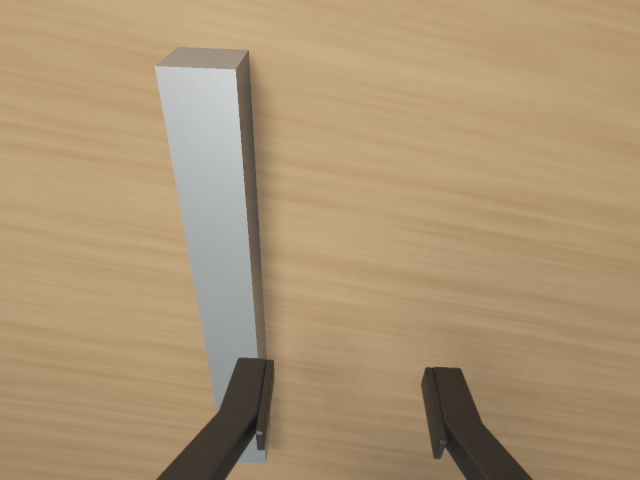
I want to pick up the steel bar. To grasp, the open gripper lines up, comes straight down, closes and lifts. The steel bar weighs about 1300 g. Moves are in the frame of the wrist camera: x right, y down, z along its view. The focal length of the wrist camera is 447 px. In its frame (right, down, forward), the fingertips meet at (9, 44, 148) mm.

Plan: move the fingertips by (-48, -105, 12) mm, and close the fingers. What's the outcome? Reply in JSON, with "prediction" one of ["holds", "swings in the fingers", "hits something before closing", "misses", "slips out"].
{"prediction": "swings in the fingers"}

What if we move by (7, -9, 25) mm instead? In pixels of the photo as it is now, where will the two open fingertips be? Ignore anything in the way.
(298, 327) and (425, 333)

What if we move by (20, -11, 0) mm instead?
(335, 336) and (483, 343)
